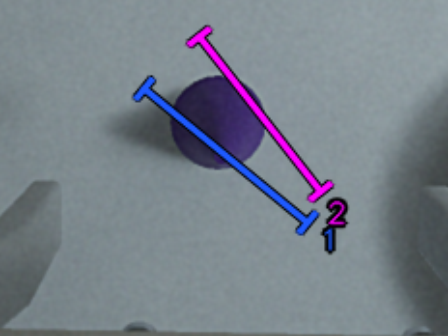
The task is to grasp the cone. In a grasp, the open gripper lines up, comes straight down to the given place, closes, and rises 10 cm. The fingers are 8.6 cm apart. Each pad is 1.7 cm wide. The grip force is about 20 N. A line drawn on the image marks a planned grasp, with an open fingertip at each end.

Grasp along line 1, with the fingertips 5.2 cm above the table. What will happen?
It's held firmly, and lifts cleanly.
